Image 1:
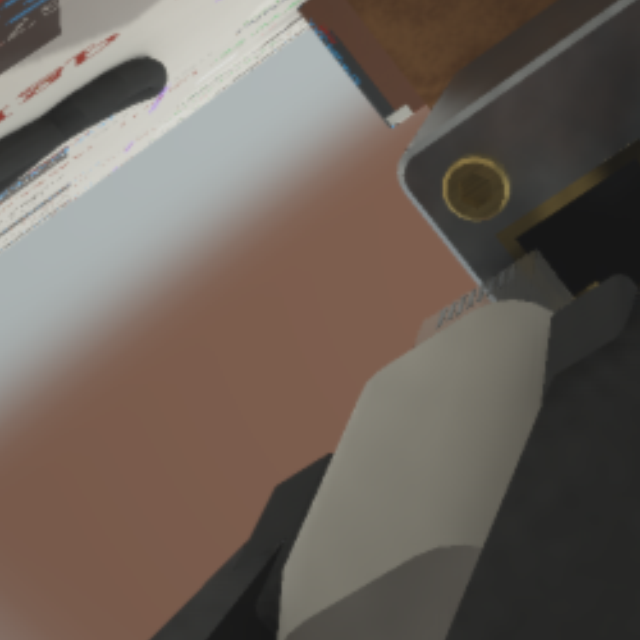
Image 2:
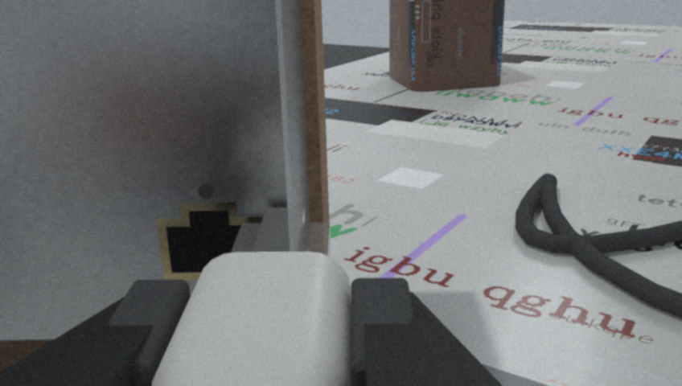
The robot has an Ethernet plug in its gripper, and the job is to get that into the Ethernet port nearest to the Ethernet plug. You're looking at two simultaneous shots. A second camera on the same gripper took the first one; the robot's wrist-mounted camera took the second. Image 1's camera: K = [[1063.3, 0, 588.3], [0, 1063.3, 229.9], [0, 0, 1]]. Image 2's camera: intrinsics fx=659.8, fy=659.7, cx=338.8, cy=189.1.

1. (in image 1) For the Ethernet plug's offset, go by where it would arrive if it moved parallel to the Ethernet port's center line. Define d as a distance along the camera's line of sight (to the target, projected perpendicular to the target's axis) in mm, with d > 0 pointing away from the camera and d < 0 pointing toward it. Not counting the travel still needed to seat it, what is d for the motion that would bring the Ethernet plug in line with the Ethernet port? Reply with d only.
-7.8
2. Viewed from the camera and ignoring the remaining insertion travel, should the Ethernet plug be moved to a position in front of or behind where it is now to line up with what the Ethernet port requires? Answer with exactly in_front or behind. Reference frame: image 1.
in_front
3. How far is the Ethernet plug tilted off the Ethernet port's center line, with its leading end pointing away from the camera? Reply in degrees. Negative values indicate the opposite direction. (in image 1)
0
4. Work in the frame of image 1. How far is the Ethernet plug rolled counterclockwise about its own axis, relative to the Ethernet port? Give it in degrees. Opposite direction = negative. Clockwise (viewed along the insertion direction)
-1
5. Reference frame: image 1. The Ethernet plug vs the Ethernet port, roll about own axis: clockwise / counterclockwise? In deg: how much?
1 degree clockwise
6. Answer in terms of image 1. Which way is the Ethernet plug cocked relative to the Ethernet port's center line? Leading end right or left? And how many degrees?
0 degrees
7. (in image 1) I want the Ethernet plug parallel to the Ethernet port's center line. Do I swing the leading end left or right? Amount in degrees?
0 degrees
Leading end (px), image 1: [503, 314]
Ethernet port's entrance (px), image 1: [599, 231]
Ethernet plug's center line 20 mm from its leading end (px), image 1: [476, 442]
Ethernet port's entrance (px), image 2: [212, 249]
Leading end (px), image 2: [287, 244]
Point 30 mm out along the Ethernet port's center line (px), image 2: [150, 385]
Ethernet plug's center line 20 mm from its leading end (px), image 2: [270, 324]
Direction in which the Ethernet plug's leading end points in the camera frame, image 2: [0.01, -0.34, 0.94]
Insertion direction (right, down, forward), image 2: [0.01, -0.34, 0.94]
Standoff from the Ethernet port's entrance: 1.4 mm
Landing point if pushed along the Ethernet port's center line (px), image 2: [288, 240]
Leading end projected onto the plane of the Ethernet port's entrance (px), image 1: [504, 308]
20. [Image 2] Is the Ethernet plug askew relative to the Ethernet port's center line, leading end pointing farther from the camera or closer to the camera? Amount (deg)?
0 degrees
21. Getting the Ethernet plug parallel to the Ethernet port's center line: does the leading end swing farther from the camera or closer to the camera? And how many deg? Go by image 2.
0 degrees
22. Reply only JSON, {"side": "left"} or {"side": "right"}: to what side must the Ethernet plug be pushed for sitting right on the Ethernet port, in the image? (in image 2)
{"side": "left"}
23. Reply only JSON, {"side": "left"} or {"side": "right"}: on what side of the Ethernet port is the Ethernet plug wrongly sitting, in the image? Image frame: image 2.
{"side": "right"}
